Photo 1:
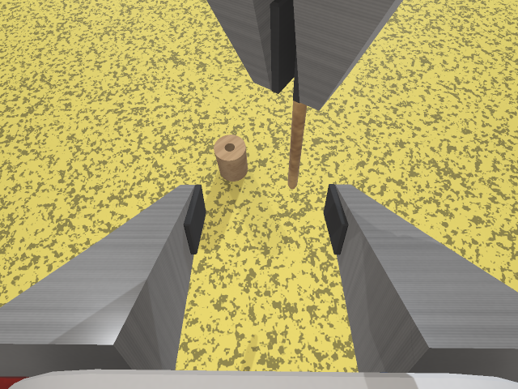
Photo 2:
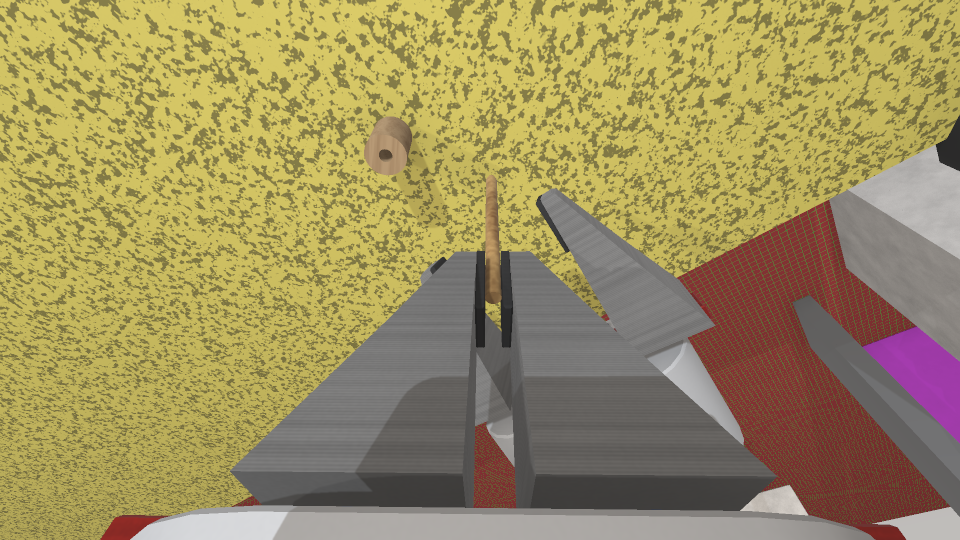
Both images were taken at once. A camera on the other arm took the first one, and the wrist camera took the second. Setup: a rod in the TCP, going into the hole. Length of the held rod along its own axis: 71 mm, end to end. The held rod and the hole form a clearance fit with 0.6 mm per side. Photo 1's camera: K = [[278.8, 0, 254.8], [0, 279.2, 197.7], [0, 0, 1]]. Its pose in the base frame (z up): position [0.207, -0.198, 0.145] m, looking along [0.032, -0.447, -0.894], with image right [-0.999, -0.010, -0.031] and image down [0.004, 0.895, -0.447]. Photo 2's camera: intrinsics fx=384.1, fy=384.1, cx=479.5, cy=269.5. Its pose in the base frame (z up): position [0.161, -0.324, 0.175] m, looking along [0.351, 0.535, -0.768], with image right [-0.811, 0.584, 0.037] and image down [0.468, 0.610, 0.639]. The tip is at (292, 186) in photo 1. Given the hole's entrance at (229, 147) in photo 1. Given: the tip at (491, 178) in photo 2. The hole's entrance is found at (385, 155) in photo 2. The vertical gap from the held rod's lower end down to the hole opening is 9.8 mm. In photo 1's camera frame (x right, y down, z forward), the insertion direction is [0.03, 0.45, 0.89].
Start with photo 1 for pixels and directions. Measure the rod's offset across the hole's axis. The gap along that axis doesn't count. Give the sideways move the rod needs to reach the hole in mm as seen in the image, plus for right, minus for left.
-30 mm

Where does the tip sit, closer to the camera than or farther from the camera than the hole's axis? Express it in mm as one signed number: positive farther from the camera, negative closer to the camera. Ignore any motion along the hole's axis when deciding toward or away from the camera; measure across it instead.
-31

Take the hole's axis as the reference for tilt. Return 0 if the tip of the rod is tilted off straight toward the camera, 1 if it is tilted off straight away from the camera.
0

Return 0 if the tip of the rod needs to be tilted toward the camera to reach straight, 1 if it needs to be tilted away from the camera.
1
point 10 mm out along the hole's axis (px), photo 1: (227, 135)
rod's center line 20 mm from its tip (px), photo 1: (294, 160)
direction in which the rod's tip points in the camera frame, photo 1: [0.07, 0.48, 0.87]
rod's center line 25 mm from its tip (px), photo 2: (491, 209)
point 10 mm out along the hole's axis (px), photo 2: (381, 166)
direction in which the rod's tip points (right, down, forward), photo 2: [0.02, -0.63, 0.77]
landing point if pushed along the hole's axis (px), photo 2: (489, 167)
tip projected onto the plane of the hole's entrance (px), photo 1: (290, 196)

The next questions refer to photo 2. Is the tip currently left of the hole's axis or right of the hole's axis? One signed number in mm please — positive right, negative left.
44

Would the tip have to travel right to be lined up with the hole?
no
